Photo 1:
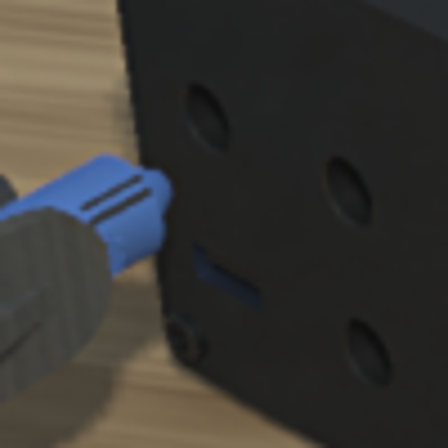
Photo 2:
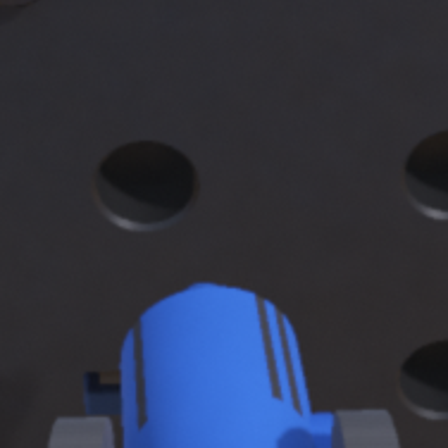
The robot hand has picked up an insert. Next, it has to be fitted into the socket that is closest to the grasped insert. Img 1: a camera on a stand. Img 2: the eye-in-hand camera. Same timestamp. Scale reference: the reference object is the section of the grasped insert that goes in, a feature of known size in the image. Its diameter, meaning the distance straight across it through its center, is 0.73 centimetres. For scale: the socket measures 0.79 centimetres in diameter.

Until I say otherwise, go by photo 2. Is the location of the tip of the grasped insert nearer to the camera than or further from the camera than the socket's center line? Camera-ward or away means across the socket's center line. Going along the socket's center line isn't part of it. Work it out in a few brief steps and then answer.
Photo 2: tip at [202, 304], socket at [145, 186]
Photo 1: tip at [160, 186], socket at [205, 118]
Let g be the gap along the axis, d the offset away from photo 2's camera, and s the offset to the right in photo 2
s ≈ 4.3 mm
In photo 2 it looks 8.1 mm out along the axis: 0.61 g + 0.79 d - 0.02 s = 8.1
In photo 1 it looks 7.9 mm out along the axis: 0.87 g + 0.29 d - 0.4 s = 7.9
Solving: g = 10.2 mm, d = 2.5 mm
Final answer: further

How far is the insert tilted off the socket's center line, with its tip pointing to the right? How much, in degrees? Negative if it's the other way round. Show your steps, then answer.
Tip at [202, 304]
10 mm back along its center line: [215, 413]
If it were straight, that would be at [206, 414]
The difference has a component of 9.3 px to the right
At about 15.06 px/mm, that's 9.3 / 15.06 = 0.6 mm
Its back end leans asin(0.6 / 10) = 3° that way, so its tip points to the left
Final answer: -3
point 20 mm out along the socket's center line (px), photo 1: [64, 187]
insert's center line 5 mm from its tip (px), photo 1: [126, 204]
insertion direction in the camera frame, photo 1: [0.72, -0.45, 0.53]
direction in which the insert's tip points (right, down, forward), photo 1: [0.68, -0.47, 0.56]
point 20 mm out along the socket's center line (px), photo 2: [141, 383]
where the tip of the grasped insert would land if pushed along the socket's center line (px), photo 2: [199, 211]
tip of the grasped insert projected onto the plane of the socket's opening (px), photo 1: [231, 150]

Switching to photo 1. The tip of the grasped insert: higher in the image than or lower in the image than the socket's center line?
lower

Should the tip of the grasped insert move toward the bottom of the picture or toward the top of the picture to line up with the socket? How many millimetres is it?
up, 4.5 mm
